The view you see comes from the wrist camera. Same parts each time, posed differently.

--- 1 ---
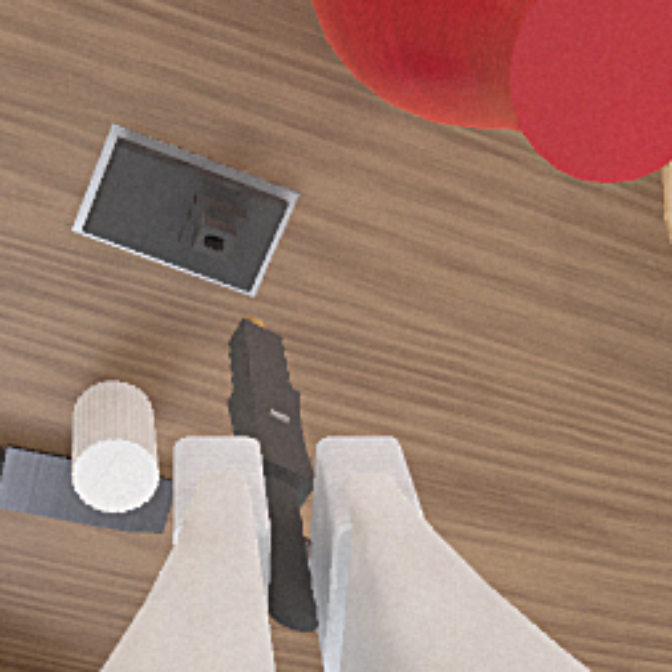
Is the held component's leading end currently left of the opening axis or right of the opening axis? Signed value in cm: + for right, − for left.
0.53
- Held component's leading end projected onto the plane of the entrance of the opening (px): (240, 232)
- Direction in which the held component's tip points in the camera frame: [-0.06, -0.35, 0.93]

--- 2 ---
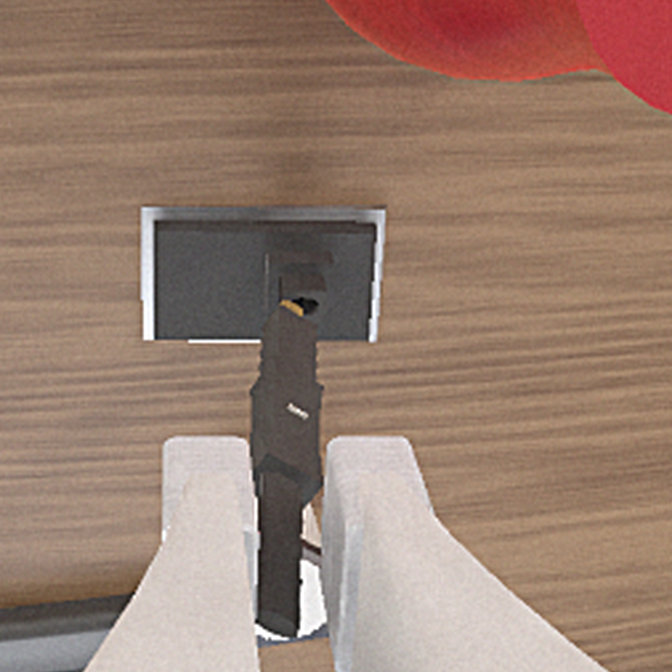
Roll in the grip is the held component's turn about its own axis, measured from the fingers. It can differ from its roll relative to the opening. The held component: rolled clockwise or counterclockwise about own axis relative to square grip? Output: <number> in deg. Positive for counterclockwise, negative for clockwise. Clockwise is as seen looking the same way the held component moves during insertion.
-31.0
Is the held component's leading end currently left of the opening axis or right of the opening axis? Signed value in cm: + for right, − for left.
-0.23
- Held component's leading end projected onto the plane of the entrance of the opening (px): (290, 309)
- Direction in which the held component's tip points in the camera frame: [0.04, -0.39, 0.92]

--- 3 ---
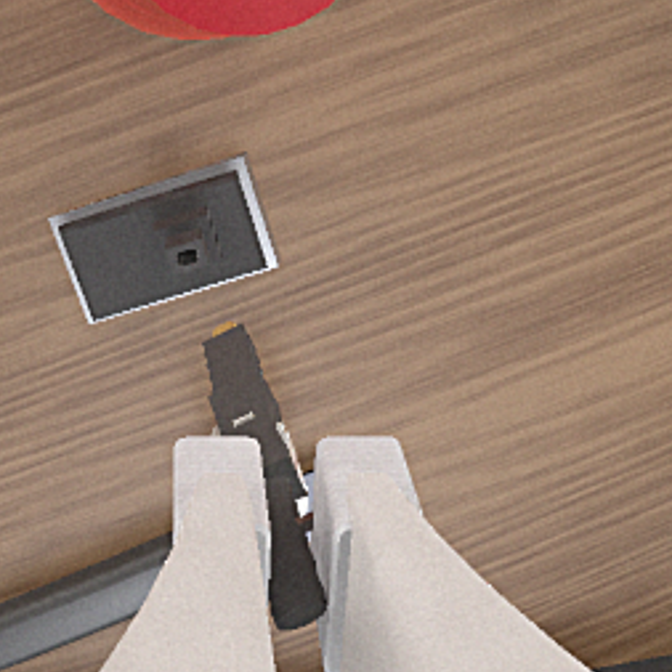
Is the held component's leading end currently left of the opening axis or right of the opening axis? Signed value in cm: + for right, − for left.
0.60
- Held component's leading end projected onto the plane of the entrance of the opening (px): (218, 249)
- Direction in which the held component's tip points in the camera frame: [-0.13, -0.33, 0.93]

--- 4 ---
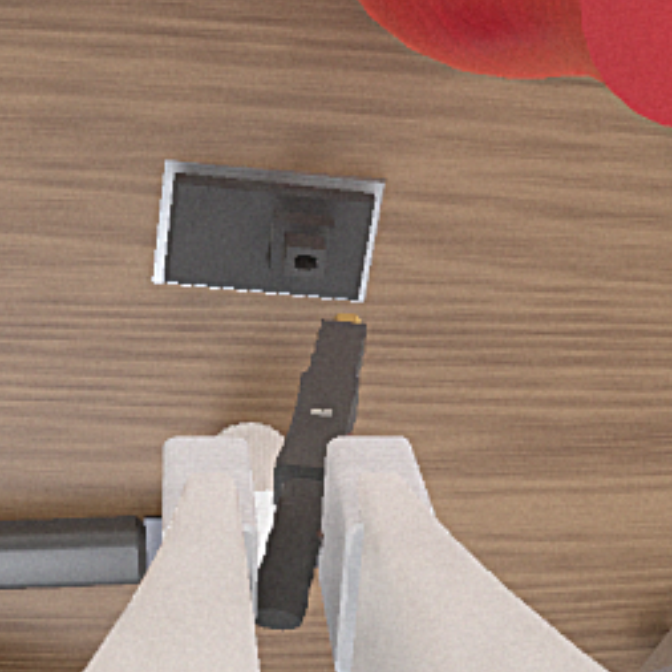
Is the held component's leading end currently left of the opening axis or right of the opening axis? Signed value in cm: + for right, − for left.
0.43
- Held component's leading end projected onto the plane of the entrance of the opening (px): (330, 264)
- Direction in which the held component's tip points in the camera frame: [0.16, -0.36, 0.92]

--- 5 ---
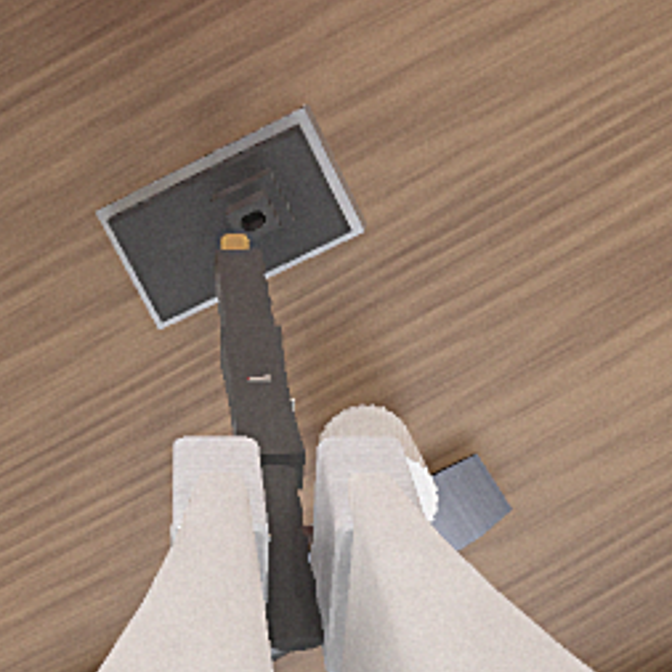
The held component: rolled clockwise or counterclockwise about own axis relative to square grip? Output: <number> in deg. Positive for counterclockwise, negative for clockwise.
-0.1
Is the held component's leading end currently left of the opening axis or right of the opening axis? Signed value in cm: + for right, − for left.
-0.28
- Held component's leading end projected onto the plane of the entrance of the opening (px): (235, 224)
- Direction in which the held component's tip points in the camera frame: [-0.11, -0.57, 0.81]

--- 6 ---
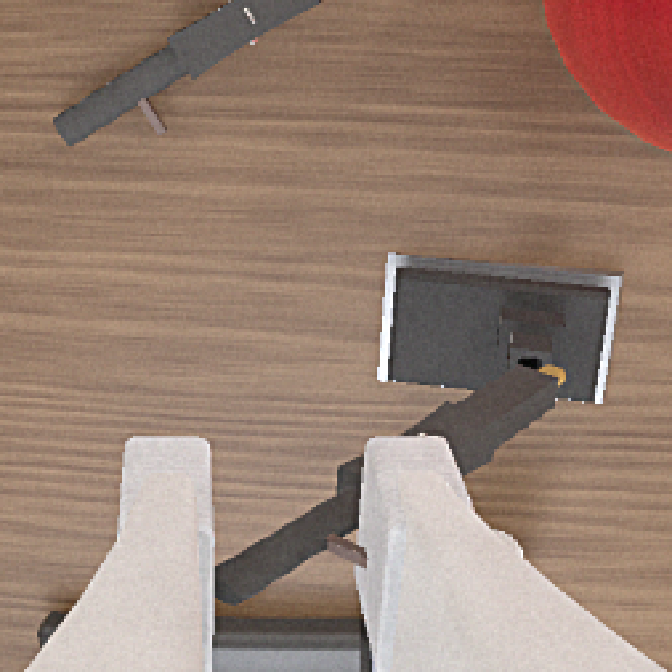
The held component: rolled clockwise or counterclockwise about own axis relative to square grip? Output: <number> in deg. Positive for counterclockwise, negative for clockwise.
-0.5
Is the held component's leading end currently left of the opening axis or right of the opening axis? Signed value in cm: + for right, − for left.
0.39
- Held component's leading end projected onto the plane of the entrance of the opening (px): (552, 341)
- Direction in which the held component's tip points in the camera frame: [0.64, -0.23, 0.73]

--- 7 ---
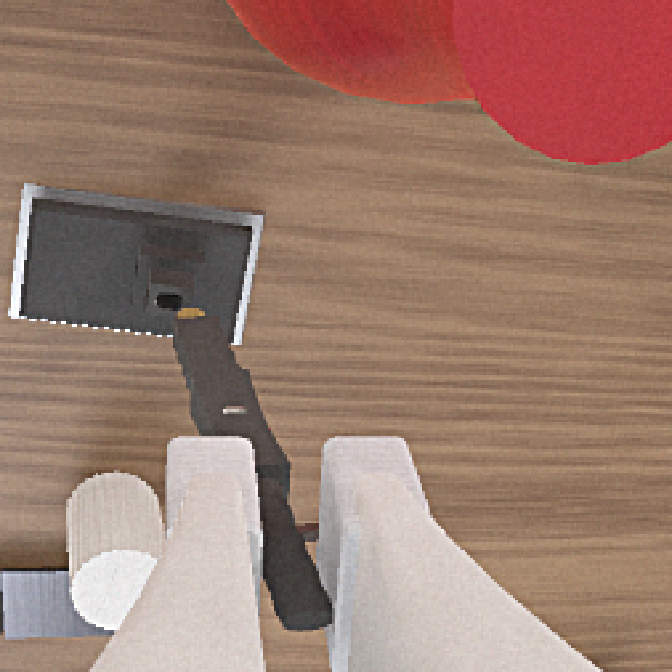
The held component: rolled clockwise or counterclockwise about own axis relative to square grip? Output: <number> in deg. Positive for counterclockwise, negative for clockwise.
-0.1
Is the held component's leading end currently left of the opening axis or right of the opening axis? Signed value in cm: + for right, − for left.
0.30
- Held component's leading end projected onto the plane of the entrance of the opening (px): (188, 308)
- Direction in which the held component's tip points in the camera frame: [-0.22, -0.38, 0.90]

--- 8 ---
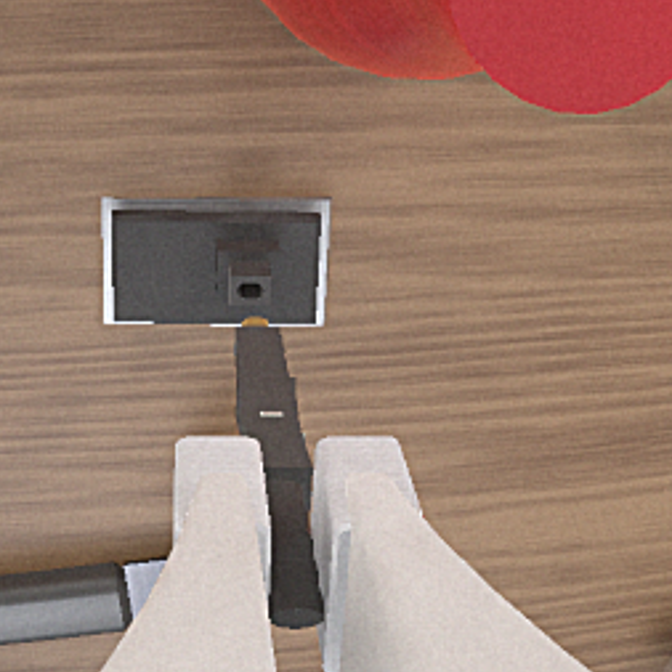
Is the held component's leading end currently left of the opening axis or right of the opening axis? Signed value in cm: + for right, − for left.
0.00
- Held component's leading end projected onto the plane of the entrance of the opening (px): (250, 290)
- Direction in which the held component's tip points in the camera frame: [-0.06, -0.35, 0.93]
